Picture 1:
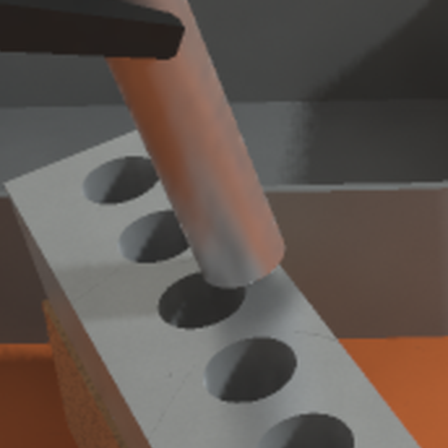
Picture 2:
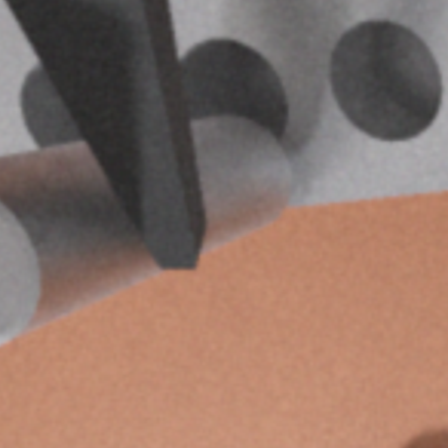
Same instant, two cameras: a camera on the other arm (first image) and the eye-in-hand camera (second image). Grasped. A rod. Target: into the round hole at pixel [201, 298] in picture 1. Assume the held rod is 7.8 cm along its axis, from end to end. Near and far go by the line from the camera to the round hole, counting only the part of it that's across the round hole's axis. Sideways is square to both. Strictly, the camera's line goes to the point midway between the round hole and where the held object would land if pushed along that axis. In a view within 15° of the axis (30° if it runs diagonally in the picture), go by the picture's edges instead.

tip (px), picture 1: (244, 261)
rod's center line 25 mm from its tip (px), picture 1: (194, 144)
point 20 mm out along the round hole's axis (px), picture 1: (173, 205)
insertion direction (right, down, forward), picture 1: [0.16, 0.77, 0.62]
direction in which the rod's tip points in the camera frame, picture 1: [0.26, 0.74, 0.62]
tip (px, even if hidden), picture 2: (238, 173)
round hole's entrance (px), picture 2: (231, 99)
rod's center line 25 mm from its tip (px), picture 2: (172, 194)
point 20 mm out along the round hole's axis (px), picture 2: (177, 125)
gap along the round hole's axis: 4.1 mm
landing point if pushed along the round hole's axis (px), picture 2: (248, 167)
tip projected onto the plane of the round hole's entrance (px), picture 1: (249, 279)
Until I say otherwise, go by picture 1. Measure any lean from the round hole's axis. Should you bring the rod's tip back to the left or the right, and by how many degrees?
The left, 5.9°
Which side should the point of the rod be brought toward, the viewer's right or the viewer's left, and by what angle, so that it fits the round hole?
The viewer's left, 5.9°
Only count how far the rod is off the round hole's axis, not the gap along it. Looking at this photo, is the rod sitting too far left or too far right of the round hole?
It's sitting too far right.
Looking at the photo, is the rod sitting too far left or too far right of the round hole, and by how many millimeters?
Too far right, 8.6 mm
